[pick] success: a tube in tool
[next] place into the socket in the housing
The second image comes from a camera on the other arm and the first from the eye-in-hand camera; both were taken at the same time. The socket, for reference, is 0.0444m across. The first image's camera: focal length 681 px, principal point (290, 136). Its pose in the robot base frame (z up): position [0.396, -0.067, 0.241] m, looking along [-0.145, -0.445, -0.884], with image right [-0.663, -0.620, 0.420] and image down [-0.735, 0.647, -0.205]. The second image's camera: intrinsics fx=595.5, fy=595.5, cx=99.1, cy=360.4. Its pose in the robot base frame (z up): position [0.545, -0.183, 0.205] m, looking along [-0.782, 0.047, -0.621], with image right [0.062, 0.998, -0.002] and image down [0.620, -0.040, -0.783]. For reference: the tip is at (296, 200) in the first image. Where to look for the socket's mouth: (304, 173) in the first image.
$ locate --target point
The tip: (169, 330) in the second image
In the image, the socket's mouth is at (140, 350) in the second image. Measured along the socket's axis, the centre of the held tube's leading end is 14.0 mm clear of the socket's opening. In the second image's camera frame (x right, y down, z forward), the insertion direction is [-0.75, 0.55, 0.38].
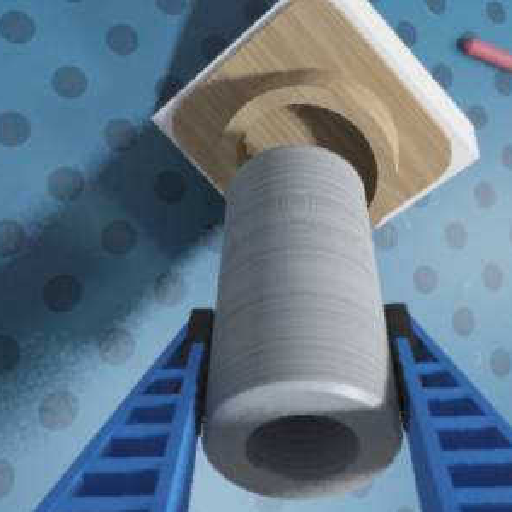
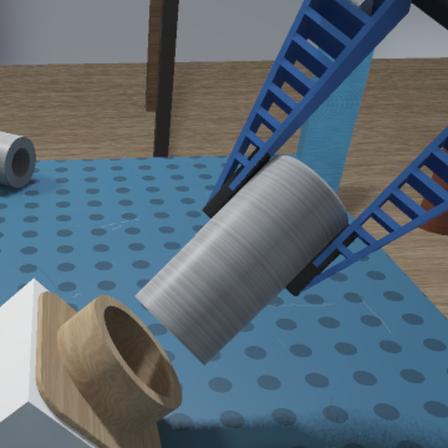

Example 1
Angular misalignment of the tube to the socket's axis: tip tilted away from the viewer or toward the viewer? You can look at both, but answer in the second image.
Toward

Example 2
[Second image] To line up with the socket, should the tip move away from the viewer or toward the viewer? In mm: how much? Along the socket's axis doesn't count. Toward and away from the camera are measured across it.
2 mm toward

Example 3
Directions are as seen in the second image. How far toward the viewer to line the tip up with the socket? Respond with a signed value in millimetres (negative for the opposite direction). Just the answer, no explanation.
2

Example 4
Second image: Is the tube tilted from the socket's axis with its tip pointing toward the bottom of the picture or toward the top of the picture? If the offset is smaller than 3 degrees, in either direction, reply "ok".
Down

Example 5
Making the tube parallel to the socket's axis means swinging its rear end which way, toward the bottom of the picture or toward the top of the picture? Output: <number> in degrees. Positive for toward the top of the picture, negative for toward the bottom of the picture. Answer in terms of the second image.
-9
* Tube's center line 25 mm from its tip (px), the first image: (297, 262)
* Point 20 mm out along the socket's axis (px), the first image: (292, 202)
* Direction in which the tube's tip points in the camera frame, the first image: [-0.01, -0.56, 0.83]
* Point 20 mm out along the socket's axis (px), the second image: (179, 322)
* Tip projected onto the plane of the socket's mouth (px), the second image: (142, 350)
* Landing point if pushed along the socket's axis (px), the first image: (304, 180)
